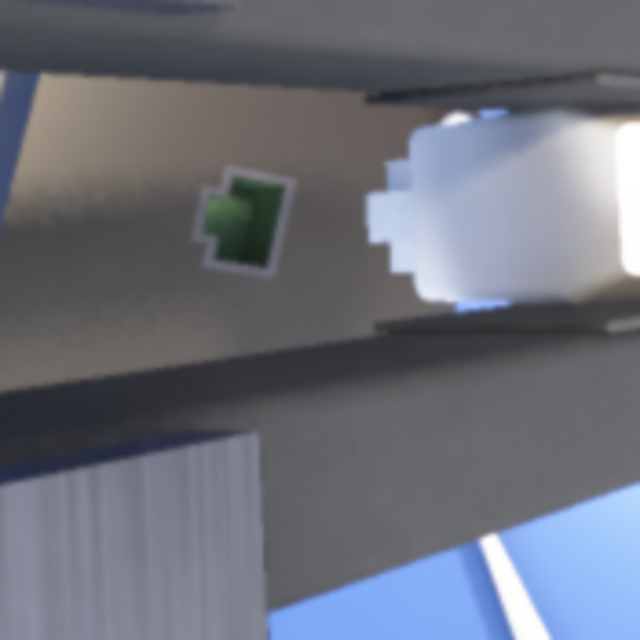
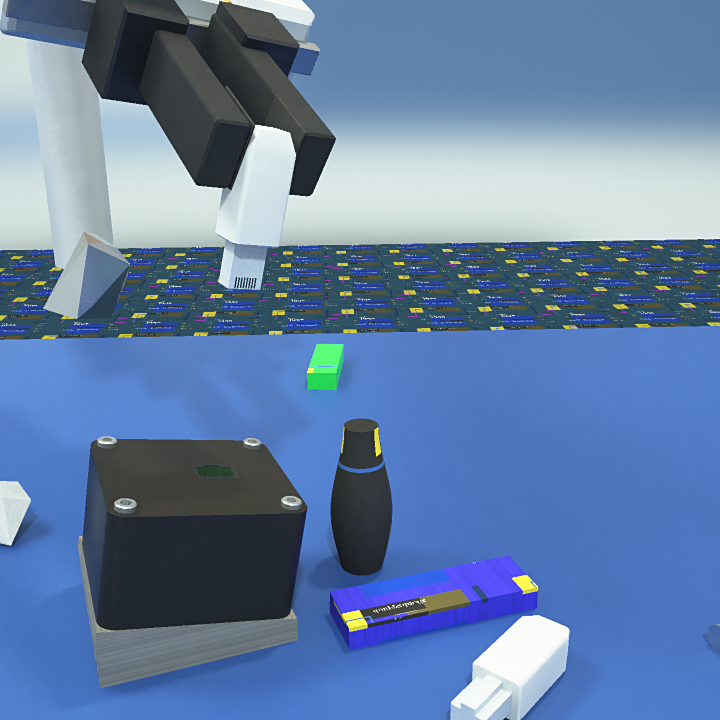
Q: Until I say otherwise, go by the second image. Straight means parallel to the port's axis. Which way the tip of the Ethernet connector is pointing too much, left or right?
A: It points too much to the left.
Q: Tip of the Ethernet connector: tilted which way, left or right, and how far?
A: 2° to the left
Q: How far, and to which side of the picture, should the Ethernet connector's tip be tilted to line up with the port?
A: 2° to the right
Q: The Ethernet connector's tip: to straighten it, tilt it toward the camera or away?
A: Toward, by 2°.
